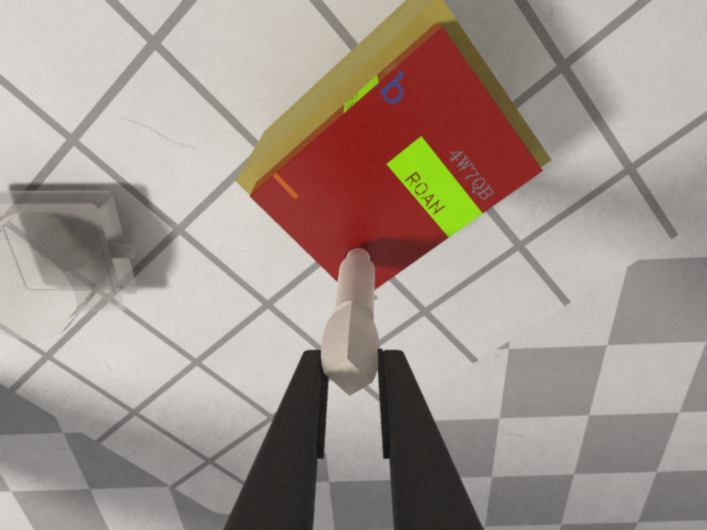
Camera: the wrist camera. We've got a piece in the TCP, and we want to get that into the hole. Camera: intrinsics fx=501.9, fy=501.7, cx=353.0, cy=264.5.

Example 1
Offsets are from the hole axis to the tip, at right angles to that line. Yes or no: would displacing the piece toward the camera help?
No
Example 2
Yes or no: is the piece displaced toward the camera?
Yes
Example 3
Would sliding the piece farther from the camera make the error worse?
No
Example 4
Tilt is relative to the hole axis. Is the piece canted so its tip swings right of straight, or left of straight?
Right
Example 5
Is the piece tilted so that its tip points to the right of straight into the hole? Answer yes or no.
yes
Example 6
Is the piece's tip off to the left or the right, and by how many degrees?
The right, 2.7°
